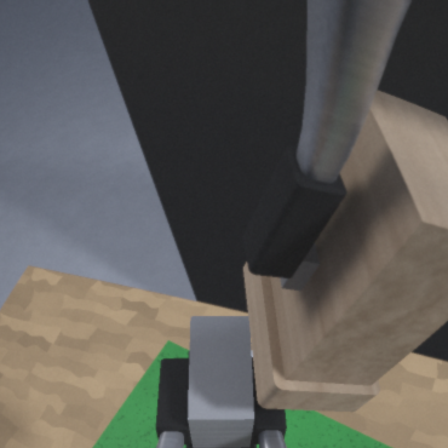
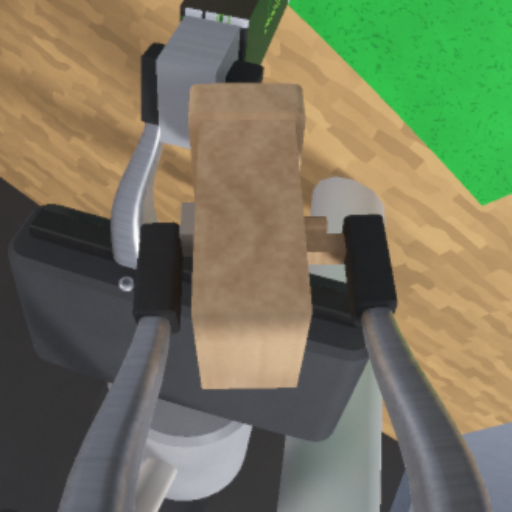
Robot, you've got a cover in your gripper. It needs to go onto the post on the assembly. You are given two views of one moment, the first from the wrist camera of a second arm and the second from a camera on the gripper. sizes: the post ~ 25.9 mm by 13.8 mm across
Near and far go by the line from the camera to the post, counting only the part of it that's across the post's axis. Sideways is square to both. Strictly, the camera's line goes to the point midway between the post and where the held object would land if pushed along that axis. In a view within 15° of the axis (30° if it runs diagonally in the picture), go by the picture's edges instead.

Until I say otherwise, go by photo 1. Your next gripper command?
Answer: Swing the cover's back end 16 degrees left and 3 degrees towards the camera, pivoting on its leading end. Twist it 3 degrees clockwise, as seen from its back end. Move the cover 15.9 mm left and 5.0 mm towards the camera. Then slide it straight on.

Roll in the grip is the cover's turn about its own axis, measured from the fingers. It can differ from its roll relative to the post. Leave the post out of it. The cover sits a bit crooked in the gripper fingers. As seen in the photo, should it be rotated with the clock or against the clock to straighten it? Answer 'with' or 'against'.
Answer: against
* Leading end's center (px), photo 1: (299, 335)
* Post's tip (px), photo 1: (220, 364)
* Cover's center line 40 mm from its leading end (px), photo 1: (403, 202)
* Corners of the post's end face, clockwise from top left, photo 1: (190, 316), (249, 315), (254, 419), (187, 419)
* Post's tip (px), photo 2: (185, 109)
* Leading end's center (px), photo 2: (245, 142)
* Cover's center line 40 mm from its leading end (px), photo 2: (249, 306)
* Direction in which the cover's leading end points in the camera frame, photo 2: [-0.03, -0.79, 0.61]
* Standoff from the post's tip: 8.1 mm
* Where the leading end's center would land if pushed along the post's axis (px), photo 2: (255, 118)
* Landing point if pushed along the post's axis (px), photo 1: (294, 354)
